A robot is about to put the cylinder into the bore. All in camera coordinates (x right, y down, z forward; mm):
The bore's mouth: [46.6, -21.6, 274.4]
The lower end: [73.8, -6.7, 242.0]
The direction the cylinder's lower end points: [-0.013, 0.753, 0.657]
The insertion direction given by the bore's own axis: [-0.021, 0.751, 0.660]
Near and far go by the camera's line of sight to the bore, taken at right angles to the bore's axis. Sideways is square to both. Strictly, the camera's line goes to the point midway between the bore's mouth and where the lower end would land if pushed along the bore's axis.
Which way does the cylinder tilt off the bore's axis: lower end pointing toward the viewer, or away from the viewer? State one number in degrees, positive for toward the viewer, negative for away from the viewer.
0.0

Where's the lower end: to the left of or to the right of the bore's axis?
Right

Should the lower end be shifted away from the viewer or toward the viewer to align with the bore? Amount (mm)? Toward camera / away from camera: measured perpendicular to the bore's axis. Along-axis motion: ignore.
Away, 24.6 mm
